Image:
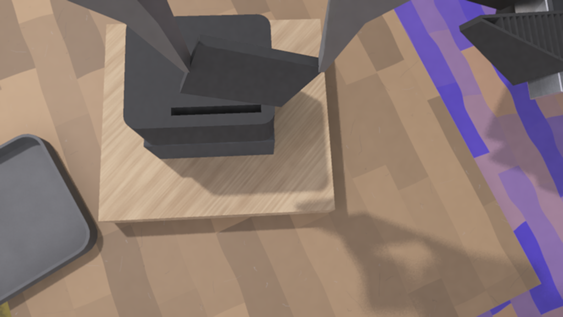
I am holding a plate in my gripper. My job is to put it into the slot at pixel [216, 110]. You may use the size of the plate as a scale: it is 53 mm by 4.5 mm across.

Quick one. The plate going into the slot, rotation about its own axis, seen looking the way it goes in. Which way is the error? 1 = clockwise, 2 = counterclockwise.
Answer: 1

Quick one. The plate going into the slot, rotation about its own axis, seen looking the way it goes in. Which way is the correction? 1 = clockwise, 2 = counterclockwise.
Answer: 2

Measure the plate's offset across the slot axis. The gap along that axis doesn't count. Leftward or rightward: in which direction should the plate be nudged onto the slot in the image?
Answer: Leftward

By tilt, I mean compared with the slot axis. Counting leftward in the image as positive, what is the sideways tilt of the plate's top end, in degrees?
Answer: -18.8°

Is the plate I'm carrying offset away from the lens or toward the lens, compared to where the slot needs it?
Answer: It's offset toward the lens.

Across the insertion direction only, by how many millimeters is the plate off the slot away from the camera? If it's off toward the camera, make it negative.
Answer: -7.8 mm
